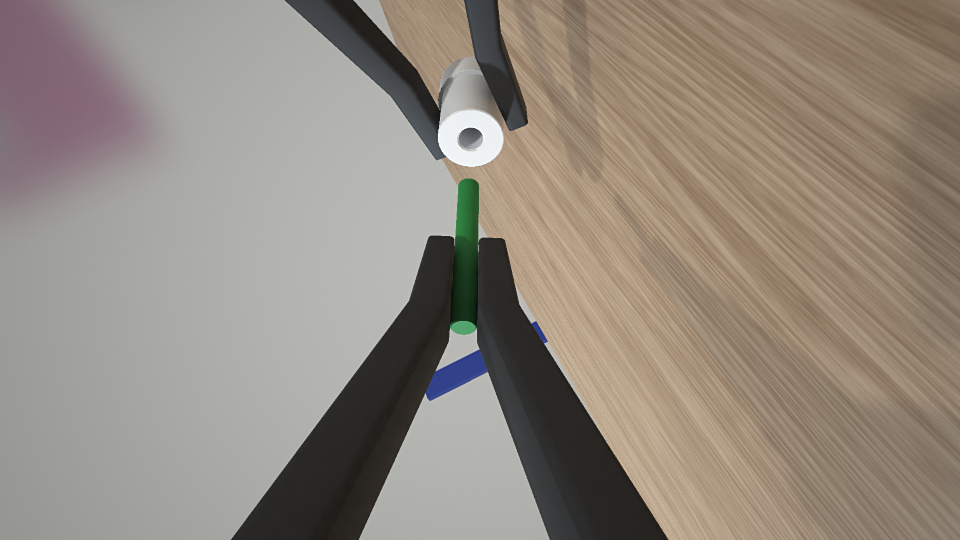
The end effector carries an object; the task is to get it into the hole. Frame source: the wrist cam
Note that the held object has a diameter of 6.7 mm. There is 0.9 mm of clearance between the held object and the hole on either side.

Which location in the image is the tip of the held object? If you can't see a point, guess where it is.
(468, 185)
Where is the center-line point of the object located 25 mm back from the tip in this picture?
(466, 242)
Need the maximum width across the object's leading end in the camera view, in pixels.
21
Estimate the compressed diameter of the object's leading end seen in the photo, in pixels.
16
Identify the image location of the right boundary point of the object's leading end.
(479, 186)
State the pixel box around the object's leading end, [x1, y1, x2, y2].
[458, 177, 479, 193]
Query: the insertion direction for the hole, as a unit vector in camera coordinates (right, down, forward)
[0.01, -0.73, 0.69]
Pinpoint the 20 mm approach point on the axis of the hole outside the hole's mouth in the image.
(469, 174)
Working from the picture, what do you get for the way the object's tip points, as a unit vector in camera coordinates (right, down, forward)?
[0.01, -0.75, 0.66]
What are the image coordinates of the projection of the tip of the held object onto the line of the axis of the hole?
(469, 177)
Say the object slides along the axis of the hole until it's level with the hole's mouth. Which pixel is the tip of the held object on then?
(470, 147)
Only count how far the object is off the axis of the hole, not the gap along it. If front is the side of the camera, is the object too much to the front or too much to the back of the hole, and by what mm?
Too much to the back, 3.2 mm.
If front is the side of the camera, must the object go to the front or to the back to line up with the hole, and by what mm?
To the front, 3.2 mm.
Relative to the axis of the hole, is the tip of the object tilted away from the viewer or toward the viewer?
toward
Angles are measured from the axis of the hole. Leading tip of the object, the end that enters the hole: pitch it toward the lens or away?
Away
